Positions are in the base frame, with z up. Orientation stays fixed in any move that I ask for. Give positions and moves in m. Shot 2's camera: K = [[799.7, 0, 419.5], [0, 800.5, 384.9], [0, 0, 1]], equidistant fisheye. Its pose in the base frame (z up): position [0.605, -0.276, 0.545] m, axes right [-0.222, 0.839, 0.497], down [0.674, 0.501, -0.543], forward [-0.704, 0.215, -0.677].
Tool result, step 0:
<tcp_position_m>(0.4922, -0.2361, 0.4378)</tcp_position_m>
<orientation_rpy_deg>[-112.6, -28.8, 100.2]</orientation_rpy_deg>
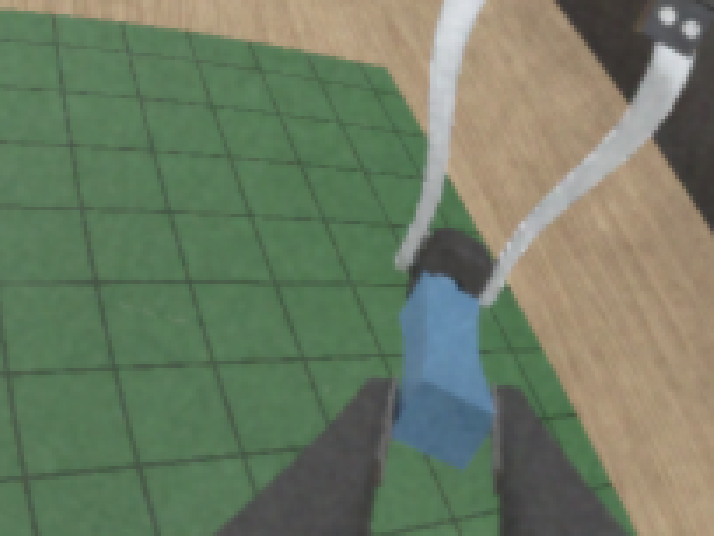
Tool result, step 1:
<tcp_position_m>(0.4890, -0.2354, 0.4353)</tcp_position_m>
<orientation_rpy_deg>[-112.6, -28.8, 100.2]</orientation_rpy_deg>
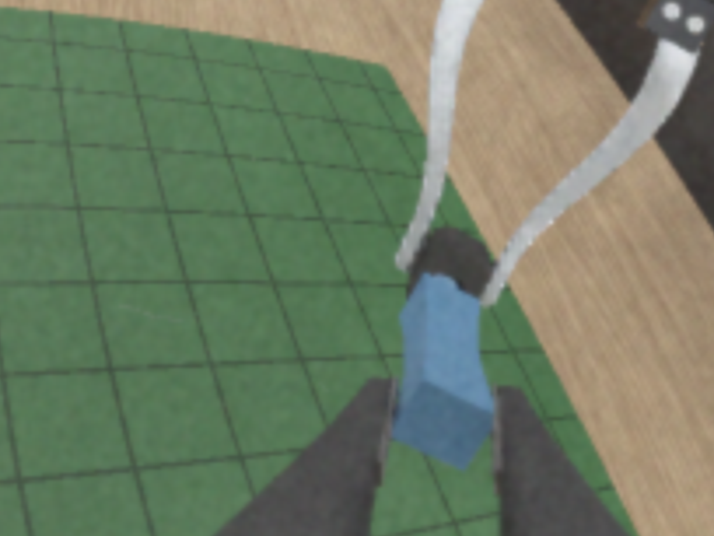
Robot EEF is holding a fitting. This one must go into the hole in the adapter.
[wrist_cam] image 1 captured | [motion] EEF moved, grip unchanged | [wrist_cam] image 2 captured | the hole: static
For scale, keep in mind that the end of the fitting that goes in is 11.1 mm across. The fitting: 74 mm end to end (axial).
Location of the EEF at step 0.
(0.4922, -0.2361, 0.4378)
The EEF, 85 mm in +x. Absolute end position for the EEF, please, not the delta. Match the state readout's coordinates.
(0.5740, -0.2354, 0.4353)
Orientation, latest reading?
[-112.6, -28.8, 100.2]
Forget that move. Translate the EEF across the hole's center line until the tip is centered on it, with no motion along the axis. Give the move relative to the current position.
(0.0023, 0.0062, -0.0063)
